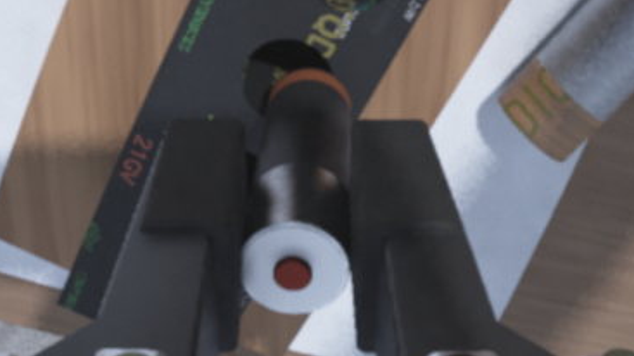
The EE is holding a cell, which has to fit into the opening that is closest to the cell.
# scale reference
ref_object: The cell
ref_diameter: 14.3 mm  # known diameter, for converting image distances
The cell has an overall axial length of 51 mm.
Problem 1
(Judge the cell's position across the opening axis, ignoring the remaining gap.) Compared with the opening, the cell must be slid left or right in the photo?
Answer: Left
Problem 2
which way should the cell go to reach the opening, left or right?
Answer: left
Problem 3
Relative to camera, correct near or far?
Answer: Near
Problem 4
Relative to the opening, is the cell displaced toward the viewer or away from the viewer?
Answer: Away from the viewer
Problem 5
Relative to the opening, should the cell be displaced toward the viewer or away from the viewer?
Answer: Toward the viewer
